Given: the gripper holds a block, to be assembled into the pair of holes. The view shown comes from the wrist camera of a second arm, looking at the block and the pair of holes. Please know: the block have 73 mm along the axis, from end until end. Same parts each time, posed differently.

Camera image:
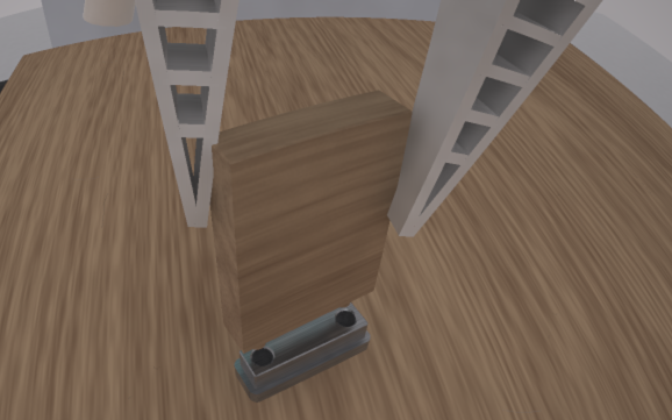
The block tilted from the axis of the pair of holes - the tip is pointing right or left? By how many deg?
0 degrees
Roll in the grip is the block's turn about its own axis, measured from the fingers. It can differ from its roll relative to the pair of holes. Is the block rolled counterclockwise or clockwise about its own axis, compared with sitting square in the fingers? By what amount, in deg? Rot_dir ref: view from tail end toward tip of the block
22 degrees counterclockwise
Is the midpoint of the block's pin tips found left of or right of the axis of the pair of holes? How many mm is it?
2 mm left
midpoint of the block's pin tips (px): (300, 321)

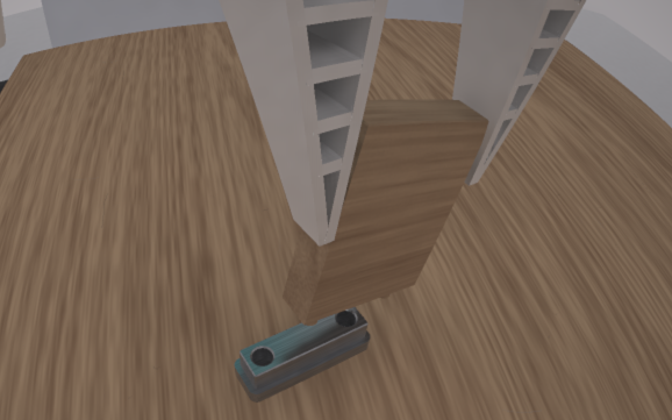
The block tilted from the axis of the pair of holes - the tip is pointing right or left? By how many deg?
9 degrees left
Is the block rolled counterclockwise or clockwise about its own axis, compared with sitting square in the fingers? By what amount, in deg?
0 degrees
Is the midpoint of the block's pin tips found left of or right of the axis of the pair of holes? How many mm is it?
12 mm right
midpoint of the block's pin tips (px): (346, 305)

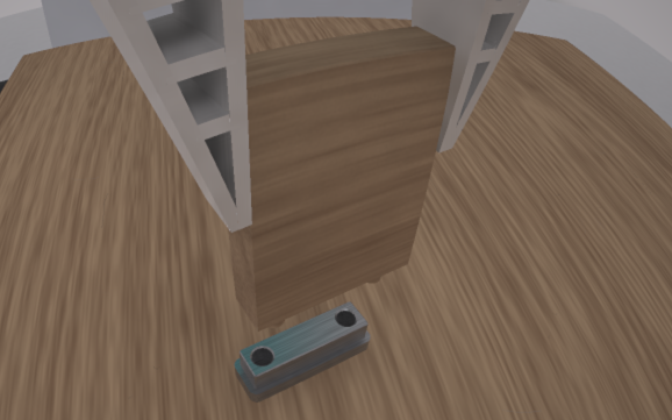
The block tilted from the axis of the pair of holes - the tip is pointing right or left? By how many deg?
1 degree right
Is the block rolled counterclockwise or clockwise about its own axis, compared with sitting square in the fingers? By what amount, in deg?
0 degrees
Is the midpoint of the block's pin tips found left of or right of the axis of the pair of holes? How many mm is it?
4 mm right
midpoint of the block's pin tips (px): (324, 297)

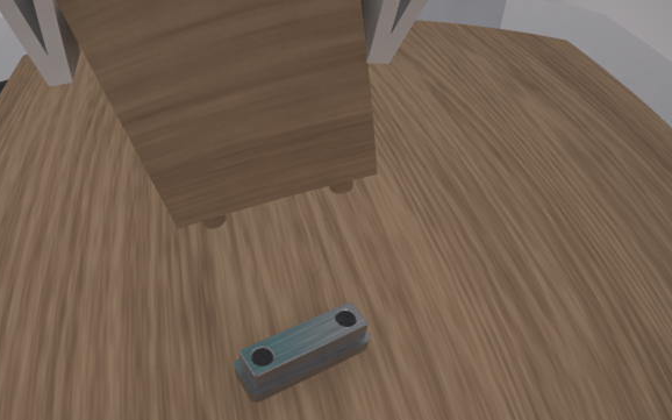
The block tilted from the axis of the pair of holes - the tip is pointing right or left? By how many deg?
11 degrees right
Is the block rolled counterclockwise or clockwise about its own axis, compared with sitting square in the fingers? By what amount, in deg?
1 degree counterclockwise
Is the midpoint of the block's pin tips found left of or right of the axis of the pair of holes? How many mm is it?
10 mm left
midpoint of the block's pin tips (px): (278, 203)

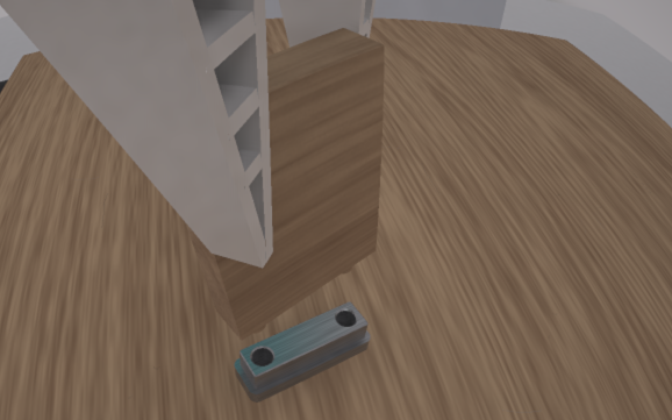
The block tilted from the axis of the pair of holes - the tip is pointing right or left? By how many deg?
6 degrees right
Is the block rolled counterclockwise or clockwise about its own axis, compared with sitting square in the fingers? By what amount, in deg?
28 degrees clockwise
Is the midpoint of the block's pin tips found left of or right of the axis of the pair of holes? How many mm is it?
3 mm left
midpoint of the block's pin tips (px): (300, 295)

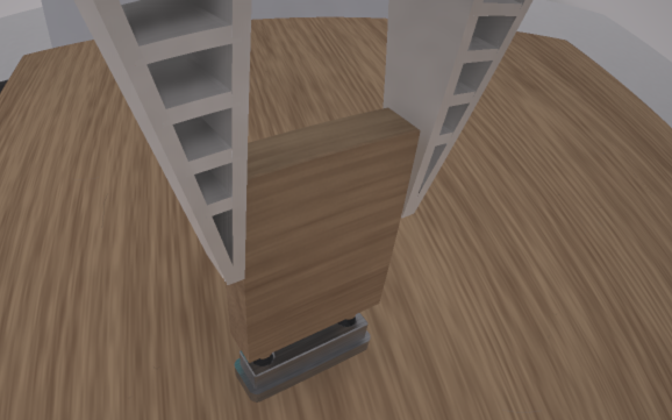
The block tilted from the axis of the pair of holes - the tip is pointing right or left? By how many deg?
0 degrees
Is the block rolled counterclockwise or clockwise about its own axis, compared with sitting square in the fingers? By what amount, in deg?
0 degrees
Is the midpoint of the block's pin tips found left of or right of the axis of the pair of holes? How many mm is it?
0 mm
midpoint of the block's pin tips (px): (306, 331)
